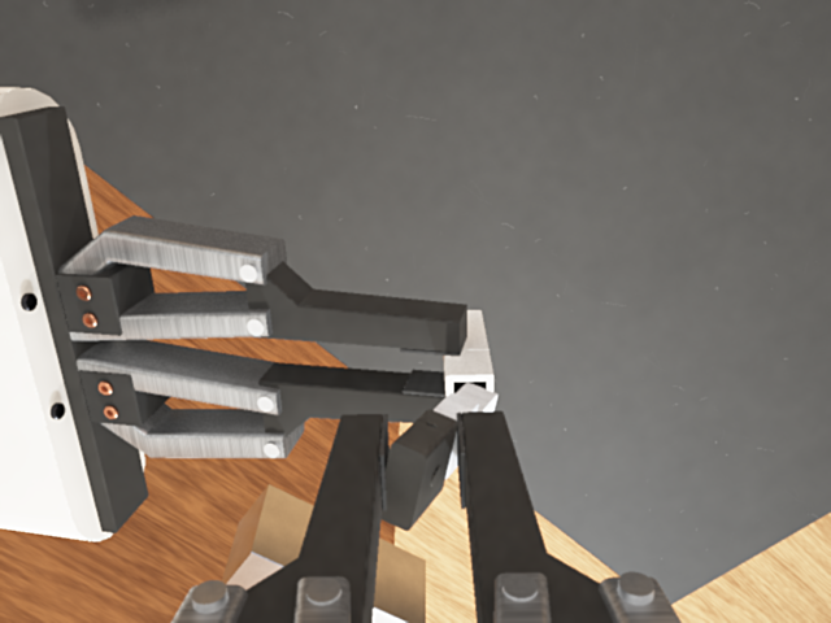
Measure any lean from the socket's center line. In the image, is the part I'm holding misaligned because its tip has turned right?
Yes

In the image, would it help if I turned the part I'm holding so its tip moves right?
No

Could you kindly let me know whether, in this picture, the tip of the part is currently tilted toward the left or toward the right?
The tip is tilted toward the right.

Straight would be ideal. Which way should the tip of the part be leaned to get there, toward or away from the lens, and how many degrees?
Toward the lens, 9°

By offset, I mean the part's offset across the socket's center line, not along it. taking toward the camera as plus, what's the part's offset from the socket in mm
+3.4 mm

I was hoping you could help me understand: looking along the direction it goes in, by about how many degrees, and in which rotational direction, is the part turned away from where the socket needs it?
12° clockwise

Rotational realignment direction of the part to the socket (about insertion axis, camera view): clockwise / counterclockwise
counterclockwise

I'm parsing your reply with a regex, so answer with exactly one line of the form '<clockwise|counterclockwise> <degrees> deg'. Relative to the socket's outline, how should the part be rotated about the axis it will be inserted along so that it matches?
counterclockwise 12 deg

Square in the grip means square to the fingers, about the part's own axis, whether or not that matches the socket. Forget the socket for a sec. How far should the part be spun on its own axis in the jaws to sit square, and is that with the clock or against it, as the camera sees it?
13 degrees against the clock

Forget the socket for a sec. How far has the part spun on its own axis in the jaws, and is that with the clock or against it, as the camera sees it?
13 degrees with the clock

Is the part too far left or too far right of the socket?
right

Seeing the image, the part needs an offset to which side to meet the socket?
The left
